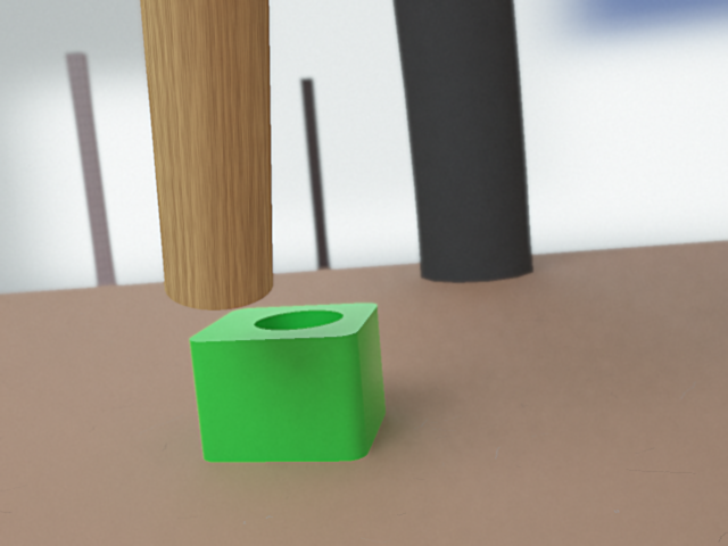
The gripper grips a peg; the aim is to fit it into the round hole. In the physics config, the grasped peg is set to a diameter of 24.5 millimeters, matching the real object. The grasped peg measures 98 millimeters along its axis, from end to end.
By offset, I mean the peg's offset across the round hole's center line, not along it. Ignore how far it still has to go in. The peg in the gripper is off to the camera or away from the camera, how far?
To the camera, 34 mm.
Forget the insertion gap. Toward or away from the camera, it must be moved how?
Away from the camera
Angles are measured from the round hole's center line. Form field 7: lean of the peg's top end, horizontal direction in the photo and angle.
Right, 4.1°
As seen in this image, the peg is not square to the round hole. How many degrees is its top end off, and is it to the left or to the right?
4.1 degrees, to the right
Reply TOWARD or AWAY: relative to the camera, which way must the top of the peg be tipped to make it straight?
AWAY
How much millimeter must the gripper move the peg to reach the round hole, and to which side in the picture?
19 mm to the right
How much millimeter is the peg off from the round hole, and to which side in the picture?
19 mm to the left
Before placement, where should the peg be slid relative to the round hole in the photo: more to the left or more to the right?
It should be slid more to the right.
